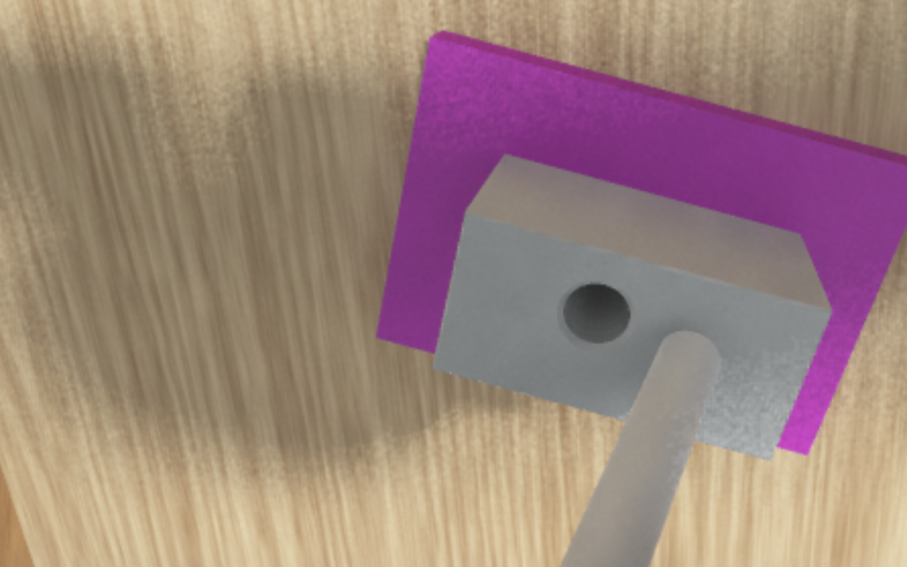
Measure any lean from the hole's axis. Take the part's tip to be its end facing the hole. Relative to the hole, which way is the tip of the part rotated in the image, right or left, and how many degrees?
Right, 16 degrees
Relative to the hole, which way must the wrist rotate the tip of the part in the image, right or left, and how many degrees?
Left, 16 degrees
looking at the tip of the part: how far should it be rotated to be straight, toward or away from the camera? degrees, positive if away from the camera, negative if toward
+14°
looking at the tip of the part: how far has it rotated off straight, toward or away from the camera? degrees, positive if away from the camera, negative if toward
-14°
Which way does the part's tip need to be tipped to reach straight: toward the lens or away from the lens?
Away from the lens, by 14°.
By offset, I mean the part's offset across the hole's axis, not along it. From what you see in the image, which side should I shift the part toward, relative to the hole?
The left
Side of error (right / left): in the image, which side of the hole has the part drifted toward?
Right
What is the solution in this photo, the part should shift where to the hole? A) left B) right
A
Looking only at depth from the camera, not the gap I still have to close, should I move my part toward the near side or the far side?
Toward the near side.
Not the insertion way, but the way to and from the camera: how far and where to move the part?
4.8 mm closer to the camera
